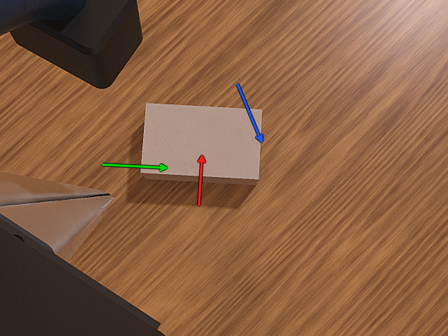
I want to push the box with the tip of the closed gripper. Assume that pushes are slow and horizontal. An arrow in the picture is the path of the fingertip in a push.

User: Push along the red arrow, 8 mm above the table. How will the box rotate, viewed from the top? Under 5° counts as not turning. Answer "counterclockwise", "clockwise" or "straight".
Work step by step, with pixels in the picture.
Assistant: The push goes from (198, 205) to (202, 156).
In the picture, it goes mostly up.
The center of mass is at (202, 145).
The push's line passes through the center of mass.
Pushing up, through the center of mass, slides it with almost no turn.
Answer: straight
